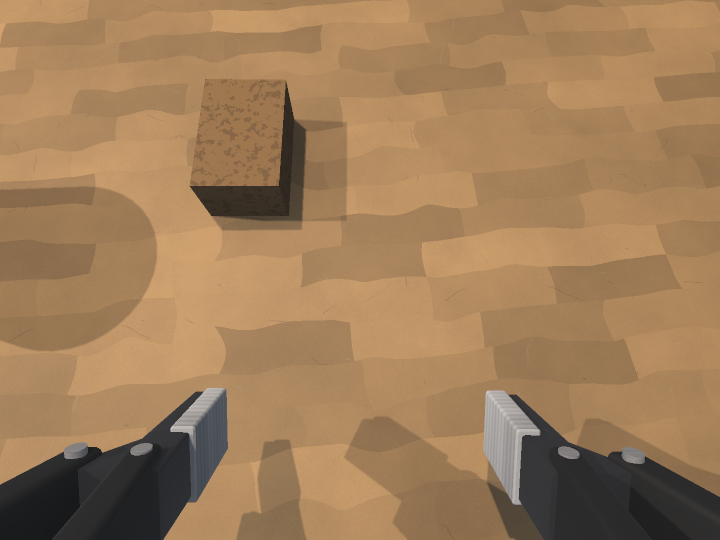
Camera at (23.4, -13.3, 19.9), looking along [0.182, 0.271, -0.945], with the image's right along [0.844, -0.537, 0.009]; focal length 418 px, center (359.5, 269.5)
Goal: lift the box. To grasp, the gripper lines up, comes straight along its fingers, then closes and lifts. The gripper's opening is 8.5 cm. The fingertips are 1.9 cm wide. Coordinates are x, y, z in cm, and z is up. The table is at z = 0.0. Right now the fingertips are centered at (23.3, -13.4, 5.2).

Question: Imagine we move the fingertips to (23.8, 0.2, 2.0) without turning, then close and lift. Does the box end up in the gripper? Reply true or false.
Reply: true

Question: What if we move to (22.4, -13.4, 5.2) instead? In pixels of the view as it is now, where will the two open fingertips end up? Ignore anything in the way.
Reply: (203, 434) and (462, 436)

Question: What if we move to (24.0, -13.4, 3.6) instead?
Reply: (255, 408) and (485, 410)

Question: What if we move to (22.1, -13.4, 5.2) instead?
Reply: (194, 439) and (455, 442)

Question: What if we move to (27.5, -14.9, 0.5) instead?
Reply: (356, 393) and (547, 395)

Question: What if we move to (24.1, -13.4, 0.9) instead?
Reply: (272, 407) and (469, 409)
